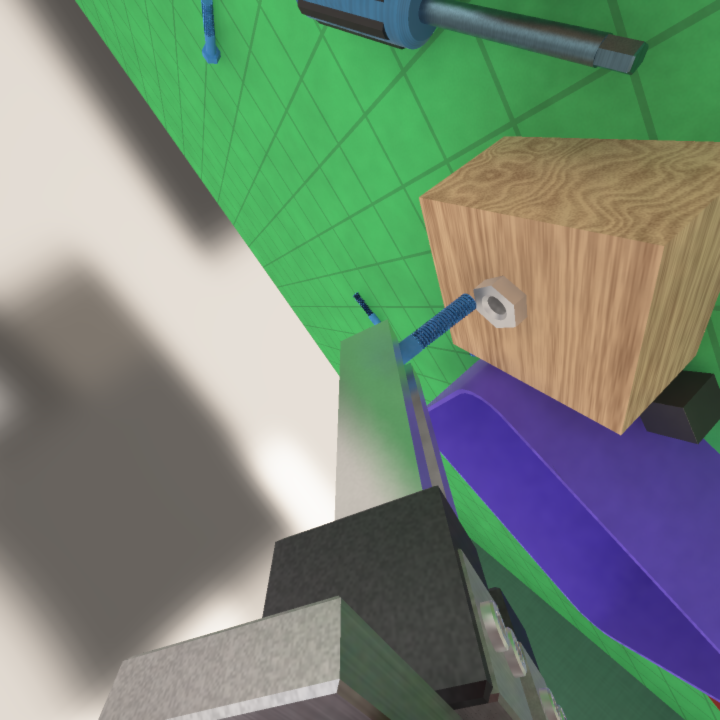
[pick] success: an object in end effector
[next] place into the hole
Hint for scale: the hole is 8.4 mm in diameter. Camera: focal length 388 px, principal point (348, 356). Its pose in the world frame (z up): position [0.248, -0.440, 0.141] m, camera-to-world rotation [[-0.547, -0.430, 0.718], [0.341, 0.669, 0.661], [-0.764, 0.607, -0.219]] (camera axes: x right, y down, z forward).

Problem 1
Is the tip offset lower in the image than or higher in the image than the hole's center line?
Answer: Higher
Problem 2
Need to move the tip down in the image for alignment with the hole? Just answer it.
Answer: Yes
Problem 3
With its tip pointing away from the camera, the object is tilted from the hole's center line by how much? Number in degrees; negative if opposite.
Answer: -5
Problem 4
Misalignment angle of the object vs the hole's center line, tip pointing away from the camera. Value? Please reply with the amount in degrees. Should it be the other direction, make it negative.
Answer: -5
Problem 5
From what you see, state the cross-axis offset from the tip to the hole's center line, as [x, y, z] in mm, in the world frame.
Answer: [-9.9, 0.6, 0.0]
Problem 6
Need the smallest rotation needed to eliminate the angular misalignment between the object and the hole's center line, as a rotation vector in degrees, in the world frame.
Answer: [3, -5, 0]
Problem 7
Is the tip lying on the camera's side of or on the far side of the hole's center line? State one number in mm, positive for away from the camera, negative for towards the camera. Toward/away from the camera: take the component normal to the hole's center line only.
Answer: 6
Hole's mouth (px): (493, 307)
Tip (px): (469, 301)
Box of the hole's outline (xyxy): [484, 298, 503, 316]
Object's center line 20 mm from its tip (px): (430, 331)
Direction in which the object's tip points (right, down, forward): [0.79, -0.60, 0.12]
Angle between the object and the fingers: 66°
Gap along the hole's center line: 2 mm
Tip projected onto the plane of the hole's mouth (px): (473, 298)
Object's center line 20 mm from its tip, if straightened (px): (433, 331)
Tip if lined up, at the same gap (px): (490, 310)
